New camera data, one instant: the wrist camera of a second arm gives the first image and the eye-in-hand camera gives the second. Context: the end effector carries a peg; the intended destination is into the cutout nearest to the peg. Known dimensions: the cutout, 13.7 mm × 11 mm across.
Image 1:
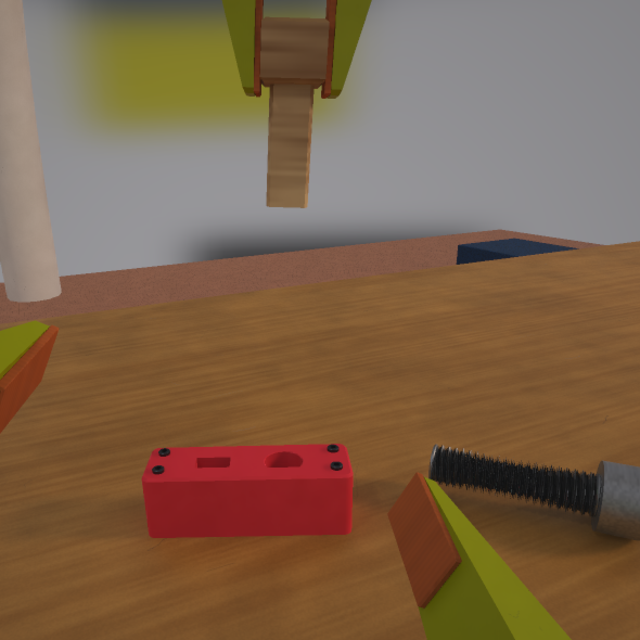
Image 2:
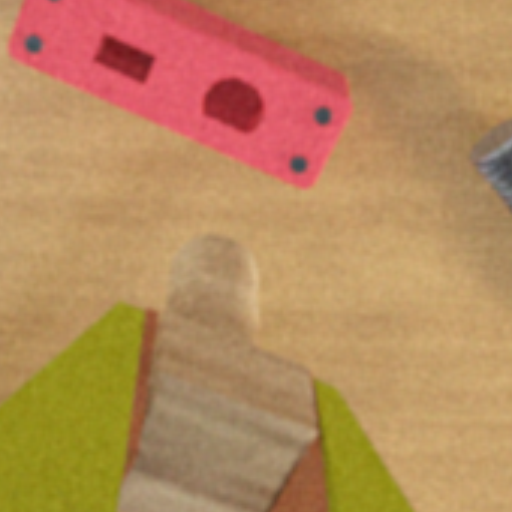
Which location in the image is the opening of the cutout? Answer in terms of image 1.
(283, 460)

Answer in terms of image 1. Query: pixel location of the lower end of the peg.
(286, 206)

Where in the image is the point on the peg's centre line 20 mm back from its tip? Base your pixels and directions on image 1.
(289, 135)

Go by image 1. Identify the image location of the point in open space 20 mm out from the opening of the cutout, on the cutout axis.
(282, 411)

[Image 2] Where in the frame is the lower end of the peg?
(213, 274)

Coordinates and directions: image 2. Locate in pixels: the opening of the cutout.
(232, 108)

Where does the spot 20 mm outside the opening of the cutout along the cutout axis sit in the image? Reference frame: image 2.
(226, 133)

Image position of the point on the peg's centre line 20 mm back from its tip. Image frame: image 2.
(209, 341)

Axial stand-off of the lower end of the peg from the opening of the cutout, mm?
89 mm

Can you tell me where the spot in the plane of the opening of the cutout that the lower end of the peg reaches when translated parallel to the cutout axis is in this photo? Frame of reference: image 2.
(244, 113)

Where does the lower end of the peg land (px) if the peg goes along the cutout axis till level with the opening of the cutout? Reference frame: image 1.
(291, 460)

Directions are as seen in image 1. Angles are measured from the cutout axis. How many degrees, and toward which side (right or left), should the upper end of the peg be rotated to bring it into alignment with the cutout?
4° to the left

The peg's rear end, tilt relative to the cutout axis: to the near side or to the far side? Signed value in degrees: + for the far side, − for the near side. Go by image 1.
0

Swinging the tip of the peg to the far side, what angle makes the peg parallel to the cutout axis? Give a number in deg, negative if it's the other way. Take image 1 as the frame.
0
